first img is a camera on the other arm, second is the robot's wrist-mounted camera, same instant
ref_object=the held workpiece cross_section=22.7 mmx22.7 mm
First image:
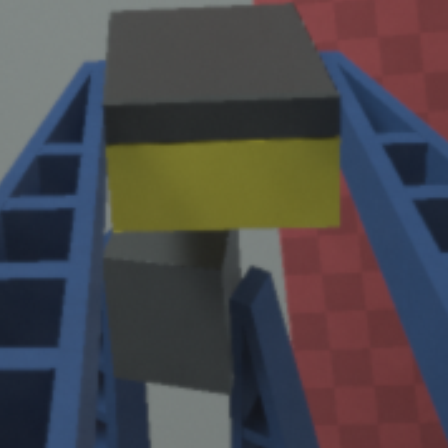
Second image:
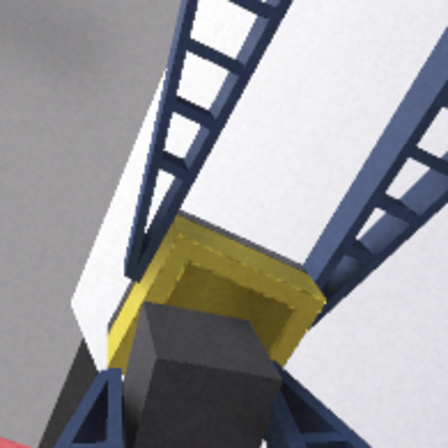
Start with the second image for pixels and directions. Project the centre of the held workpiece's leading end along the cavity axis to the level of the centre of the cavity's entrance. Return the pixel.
(177, 328)

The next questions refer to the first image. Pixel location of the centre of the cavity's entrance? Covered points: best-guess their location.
(214, 166)

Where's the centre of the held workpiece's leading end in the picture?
(171, 226)

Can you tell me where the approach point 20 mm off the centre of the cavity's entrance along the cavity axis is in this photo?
(217, 254)

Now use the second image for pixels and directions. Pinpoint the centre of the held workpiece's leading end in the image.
(183, 358)

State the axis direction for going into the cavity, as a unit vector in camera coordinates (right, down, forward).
[0.05, -0.35, 0.94]

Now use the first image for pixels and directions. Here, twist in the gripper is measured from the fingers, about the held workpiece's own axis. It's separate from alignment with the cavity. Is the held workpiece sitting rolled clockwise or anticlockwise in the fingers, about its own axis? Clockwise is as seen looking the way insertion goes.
clockwise

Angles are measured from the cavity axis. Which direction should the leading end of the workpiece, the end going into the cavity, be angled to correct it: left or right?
right

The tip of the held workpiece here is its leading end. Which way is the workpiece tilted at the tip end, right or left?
Left

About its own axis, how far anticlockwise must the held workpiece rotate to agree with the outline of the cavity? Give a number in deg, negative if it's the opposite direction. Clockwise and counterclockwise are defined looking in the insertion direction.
-13

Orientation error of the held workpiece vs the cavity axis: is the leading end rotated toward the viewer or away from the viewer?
away

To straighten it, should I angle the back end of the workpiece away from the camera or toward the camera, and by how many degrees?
Away from the camera, 3 degrees

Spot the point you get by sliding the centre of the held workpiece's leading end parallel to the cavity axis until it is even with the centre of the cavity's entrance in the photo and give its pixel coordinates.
(168, 161)

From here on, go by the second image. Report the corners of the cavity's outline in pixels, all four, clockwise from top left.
(188, 263), (295, 311), (237, 404), (135, 360)

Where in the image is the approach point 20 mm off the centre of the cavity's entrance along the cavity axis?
(226, 378)

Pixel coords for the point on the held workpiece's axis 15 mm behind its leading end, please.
(193, 392)

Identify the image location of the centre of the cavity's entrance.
(214, 336)

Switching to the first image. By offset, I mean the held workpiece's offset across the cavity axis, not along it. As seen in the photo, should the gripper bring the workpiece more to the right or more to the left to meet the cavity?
It should bring it more to the right.

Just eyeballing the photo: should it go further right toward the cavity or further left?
It should go further right.

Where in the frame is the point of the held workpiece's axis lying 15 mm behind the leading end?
(177, 292)

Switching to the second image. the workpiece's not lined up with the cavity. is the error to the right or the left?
to the left

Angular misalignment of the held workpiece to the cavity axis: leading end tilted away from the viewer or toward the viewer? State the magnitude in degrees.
1° away
